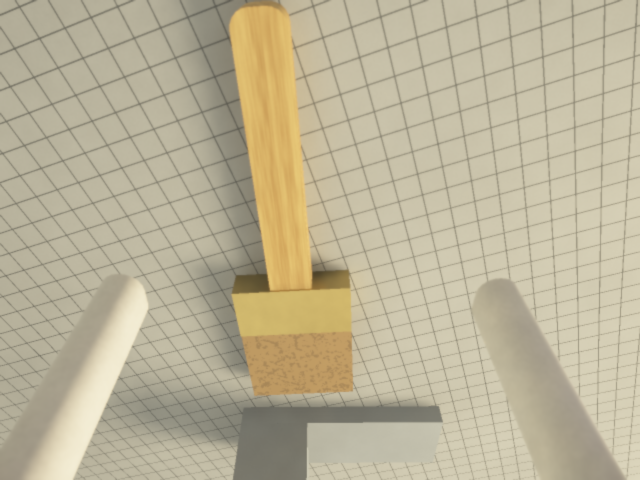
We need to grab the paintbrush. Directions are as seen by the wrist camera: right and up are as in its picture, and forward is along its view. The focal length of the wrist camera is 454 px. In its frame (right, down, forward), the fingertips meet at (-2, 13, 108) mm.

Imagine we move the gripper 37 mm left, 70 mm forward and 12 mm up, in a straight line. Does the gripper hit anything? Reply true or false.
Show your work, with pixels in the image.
Path of the gripper's tip: (311, 295) to (220, 242)
Height above the table: 81 mm to 16 mm
Nothing is in the way.
Answer: false

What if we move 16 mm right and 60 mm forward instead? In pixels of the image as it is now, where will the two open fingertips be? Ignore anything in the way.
(253, 274) and (461, 276)

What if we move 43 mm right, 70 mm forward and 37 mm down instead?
(325, 366) and (521, 368)
